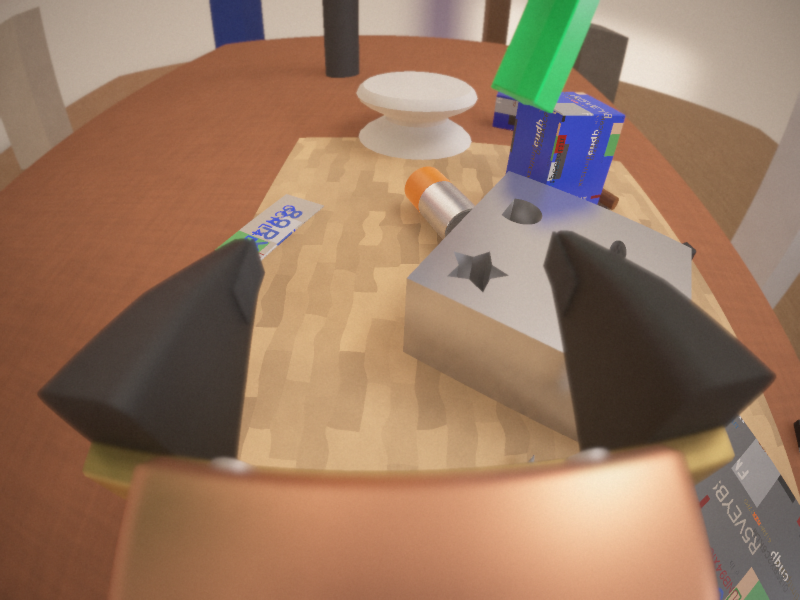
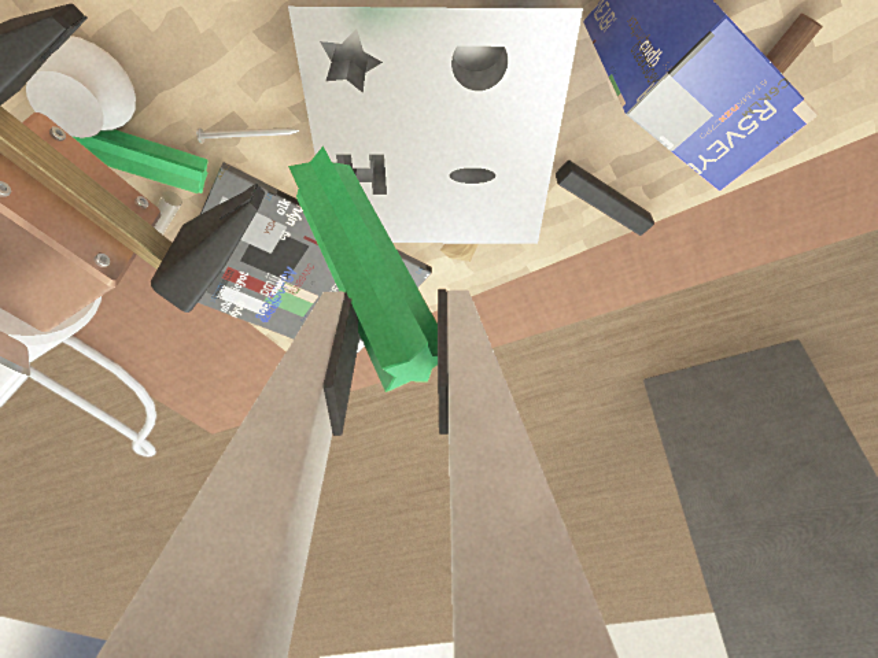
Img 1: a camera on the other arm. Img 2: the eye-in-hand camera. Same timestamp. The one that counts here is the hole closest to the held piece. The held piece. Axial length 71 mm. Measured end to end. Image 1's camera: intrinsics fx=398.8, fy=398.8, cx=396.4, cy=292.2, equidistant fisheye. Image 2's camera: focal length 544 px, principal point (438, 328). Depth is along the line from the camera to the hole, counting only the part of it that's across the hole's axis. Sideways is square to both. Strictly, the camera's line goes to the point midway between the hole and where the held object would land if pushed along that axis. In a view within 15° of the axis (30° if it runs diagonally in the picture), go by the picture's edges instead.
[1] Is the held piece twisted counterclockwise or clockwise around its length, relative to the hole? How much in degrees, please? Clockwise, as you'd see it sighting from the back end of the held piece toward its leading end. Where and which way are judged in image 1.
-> 1 deg counterclockwise
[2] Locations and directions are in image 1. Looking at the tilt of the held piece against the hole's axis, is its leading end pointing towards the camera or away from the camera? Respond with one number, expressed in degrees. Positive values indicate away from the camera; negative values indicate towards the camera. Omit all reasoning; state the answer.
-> -22
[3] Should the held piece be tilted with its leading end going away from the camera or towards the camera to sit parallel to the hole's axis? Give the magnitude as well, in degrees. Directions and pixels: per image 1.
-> 22 deg away
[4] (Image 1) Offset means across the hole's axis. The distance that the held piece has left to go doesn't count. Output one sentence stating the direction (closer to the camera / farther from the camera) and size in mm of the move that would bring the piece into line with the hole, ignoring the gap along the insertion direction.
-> Move it 4.0 mm farther from the camera.
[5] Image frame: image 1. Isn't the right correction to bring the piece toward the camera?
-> No
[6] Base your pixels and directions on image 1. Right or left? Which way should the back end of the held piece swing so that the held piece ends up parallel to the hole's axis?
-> left
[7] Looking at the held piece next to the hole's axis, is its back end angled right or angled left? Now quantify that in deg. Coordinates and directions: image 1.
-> 14 deg right
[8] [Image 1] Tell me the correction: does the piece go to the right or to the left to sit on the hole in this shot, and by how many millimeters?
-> To the left, 3.0 millimeters
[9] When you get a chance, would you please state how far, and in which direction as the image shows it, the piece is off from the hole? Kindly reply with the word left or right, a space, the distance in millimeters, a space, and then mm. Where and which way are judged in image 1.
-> right 3.0 mm
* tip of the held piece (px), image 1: (518, 98)
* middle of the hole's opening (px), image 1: (476, 268)
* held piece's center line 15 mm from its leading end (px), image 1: (539, 49)
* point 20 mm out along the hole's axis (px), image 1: (485, 223)
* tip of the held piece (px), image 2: (317, 173)
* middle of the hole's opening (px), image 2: (349, 62)
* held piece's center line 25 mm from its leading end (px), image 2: (347, 231)
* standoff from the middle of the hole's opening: 65.0 mm
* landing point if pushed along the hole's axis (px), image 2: (342, 73)
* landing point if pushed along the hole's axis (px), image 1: (483, 277)
